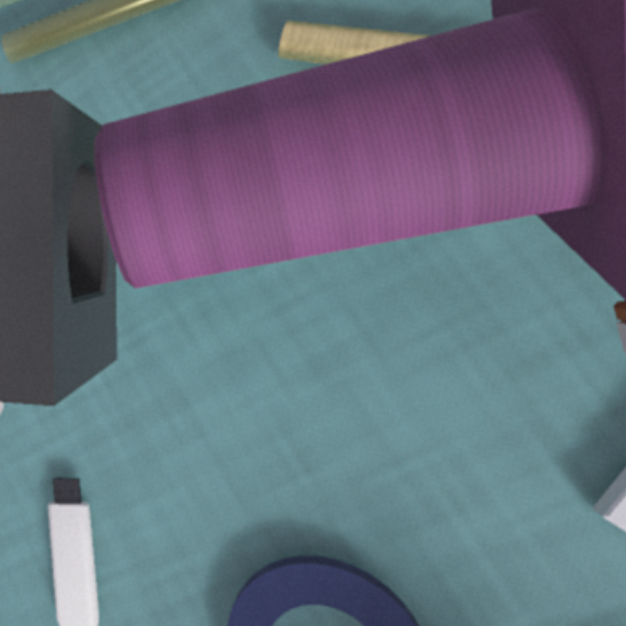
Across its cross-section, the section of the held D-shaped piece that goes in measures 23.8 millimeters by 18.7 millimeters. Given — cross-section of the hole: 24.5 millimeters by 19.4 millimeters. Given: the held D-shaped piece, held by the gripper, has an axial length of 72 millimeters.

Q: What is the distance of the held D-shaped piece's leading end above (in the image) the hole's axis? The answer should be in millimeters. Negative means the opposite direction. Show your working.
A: Leading end at [117, 211], hole at [89, 247]
Gap along the axis ≈ 5.9 mm
Pushed straight in, it lands at [75, 212]
Its miss has a component of 34.7 px toward the top of the picture
Scale that way ≈ 6.96 px/mm
Offset = 34.7 / 6.96 = 5.0 mm
=> 5.0

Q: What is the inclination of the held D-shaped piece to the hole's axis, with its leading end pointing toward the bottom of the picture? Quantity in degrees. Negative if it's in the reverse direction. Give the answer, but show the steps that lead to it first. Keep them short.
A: Leading end at [117, 211]
50 mm back along its center line: [558, 112]
If it were straight, that would be at [572, 200]
The difference has a component of 88.8 px toward the top of the picture
At about 9.06 px/mm, that's 88.8 / 9.06 = 9.8 mm
Its back end leans asin(9.8 / 50) = 11° that way, so its leading end points toward the bottom of the picture
=> 11

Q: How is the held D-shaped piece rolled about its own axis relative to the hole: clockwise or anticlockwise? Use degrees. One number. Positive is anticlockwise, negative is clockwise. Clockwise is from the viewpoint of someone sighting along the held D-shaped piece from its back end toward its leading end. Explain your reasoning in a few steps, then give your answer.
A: Across its leading end, its midline runs from [101, 155] to [133, 264]
Matched to the hole, that would run from [105, 152] to [130, 271]
So it's rolled about 27° anticlockwise
=> 27

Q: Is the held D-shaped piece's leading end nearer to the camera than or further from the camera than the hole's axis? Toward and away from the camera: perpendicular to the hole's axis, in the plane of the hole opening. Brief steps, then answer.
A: Leading end at [117, 211], hole at [89, 247]
Gap along the axis ≈ 5.9 mm
Pushed straight in, it lands at [75, 212]
Its miss has a component of 14.1 px nearer to the camera
Scale that way ≈ 1.68 px/mm
Offset = 14.1 / 1.68 = 8.4 mm
=> nearer
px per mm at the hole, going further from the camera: 1.6
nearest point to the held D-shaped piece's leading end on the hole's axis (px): [129, 246]
